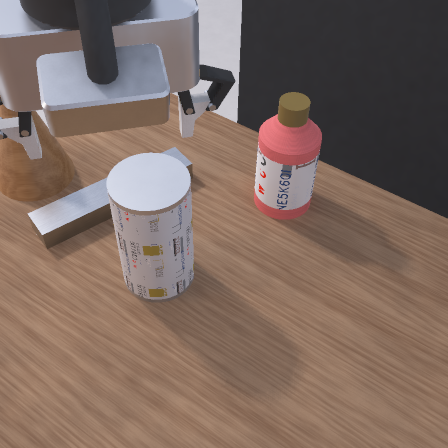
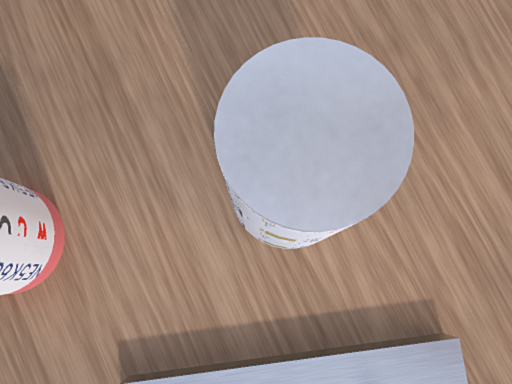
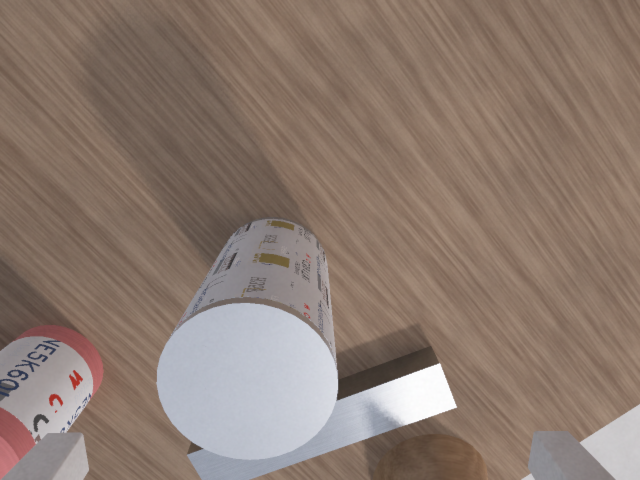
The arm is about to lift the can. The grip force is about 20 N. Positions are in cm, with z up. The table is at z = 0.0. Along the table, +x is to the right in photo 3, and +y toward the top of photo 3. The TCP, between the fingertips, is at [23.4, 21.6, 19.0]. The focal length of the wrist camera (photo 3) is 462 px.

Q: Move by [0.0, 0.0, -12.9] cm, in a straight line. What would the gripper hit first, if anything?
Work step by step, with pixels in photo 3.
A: Path of the gripper's tip: [310, 451] to [311, 252]
Height above the table: 19.0 cm to 6.1 cm
After 10.0 cm, a finger hits the can at [180, 327].
Answer: The can

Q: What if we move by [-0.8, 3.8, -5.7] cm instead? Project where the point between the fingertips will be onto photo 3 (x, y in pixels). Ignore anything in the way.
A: [283, 206]

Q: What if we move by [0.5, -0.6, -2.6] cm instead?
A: [331, 399]
